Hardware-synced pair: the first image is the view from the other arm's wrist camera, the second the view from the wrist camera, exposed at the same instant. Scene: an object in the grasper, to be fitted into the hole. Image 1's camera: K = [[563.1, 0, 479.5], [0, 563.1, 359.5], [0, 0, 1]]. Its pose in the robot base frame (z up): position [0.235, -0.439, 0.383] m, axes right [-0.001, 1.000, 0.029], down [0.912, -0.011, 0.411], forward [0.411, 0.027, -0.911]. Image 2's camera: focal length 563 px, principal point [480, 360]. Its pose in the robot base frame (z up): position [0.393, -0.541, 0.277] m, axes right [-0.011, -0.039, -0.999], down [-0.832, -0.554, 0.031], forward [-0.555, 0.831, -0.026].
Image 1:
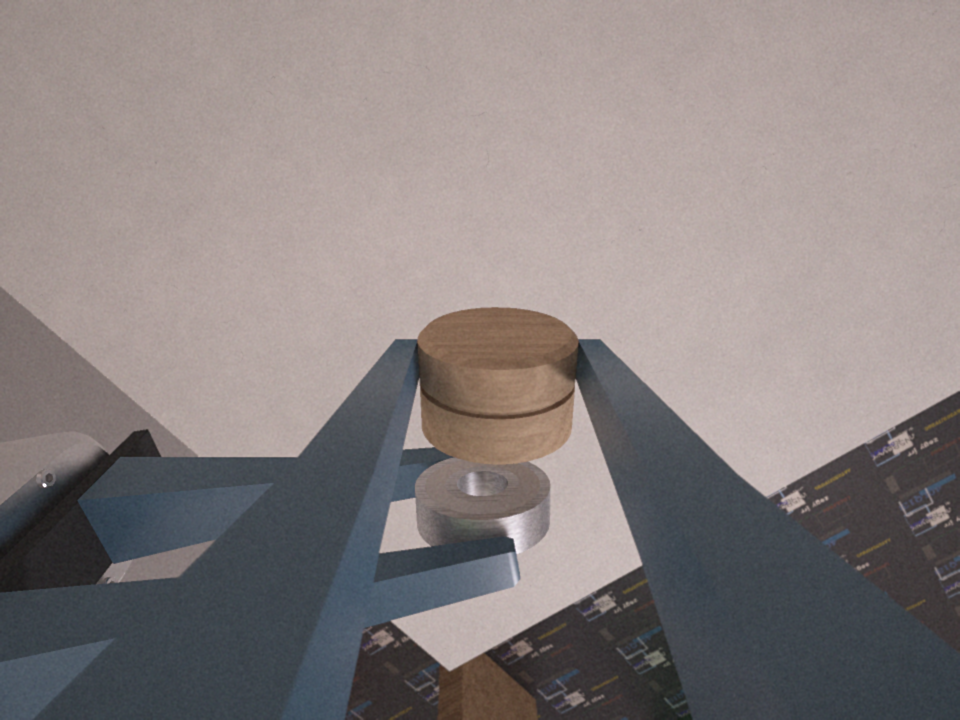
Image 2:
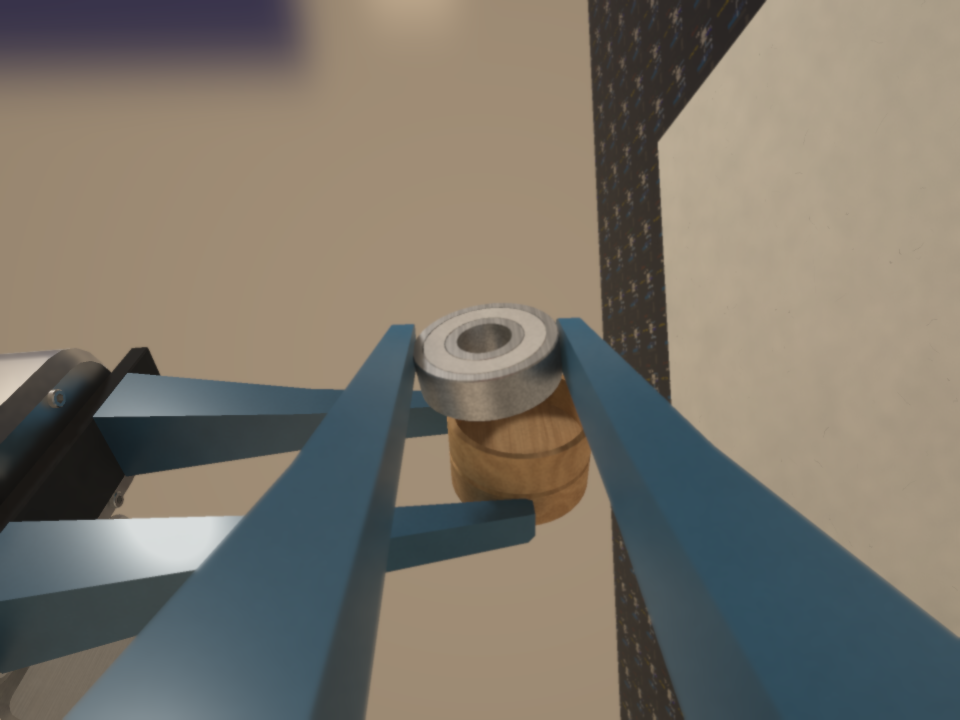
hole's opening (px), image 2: [520, 407]
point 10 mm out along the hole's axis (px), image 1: [495, 456]
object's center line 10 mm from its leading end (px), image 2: [484, 338]
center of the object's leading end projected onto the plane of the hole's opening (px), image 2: [491, 417]
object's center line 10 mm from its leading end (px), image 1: [483, 519]
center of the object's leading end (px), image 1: [482, 483]
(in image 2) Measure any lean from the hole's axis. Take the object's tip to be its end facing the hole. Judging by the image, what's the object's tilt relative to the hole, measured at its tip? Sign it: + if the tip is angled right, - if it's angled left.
8°
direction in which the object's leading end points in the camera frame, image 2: [0.16, 0.83, 0.54]
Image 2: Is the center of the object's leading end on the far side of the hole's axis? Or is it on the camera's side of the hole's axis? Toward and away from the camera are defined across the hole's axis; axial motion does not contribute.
camera's side
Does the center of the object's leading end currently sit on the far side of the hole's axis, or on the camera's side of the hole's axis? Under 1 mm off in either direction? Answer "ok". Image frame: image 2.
camera's side
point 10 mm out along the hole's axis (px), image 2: [520, 374]
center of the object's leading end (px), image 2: [490, 375]
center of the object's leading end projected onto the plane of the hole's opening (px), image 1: [482, 437]
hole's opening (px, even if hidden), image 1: [496, 421]
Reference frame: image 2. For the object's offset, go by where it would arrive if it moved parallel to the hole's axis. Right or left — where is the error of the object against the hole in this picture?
Left
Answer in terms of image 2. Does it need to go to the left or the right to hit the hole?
right
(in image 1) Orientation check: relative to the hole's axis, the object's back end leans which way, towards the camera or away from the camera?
towards
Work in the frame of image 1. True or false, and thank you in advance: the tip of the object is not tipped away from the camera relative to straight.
False
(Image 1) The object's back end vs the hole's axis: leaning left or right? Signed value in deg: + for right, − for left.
+1
